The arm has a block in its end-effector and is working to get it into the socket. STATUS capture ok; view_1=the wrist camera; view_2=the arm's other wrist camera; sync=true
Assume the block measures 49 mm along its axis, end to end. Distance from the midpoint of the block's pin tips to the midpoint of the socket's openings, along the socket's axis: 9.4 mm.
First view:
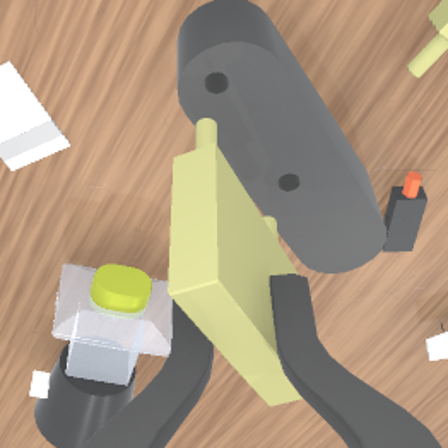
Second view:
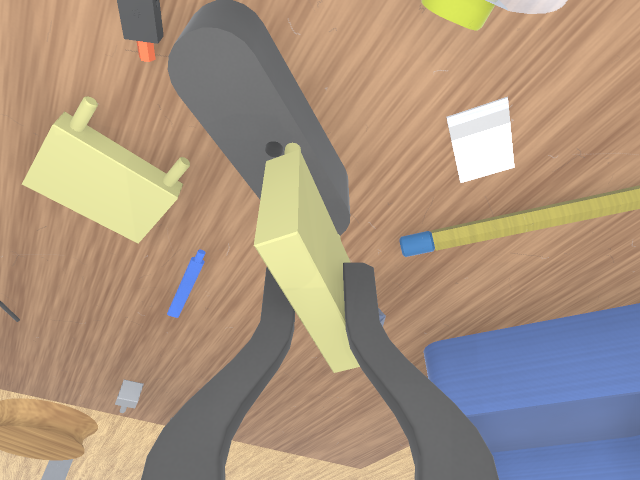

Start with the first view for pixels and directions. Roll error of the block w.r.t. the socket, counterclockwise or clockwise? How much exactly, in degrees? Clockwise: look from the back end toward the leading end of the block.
clockwise, 6°

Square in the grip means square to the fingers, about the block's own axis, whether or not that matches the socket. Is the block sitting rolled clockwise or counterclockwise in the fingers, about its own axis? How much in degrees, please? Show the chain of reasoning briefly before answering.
Across its leading end, its midline runs from (229,178) to (247,172)
Square in the fingers, that would run from (229,176) to (248,175)
So it's rolled about 21° counterclockwise
Answer: counterclockwise, 21°

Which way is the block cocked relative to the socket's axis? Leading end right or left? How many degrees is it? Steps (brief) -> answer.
Leading end at (238,175)
30 mm back along its center line: (243,276)
If it were straight, that would be at (248,266)
The difference has a component of 6.3 px left
At about 4.85 px/mm, that's 6.3 / 4.85 = 1.3 mm
Its back end leans asin(1.3 / 30) = 2° that way, so its leading end points right
Answer: right, 2°

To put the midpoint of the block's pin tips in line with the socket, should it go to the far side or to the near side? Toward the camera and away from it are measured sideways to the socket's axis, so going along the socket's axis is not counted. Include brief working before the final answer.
The first view: leading end at (238,175), socket at (254,135)
The second view: leading end at (314,196), socket at (301,189)
Let g be the gap along the axis, d the offset away from the first view's camera, and s the offset to the right in the first view
s ≈ -5.1 mm
In the first view it looks 8.9 mm out along the axis: 0.59 g + 0.81 d + 0.02 s = 8.9
In the second view it looks 1.9 mm out along the axis: 0.62 g - 0.78 d + 0.11 s = 1.9
Solving: g = 9.4 mm, d = 4.3 mm
Answer: near side

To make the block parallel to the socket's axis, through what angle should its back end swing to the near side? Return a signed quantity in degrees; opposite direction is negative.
6

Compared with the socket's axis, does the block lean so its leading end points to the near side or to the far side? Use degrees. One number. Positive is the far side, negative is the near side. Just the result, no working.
-6
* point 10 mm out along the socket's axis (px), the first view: (258,160)
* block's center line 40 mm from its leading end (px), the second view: (317,286)
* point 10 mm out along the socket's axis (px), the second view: (299,208)
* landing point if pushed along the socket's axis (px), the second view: (315,178)
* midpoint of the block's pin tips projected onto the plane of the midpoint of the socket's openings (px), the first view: (235,152)
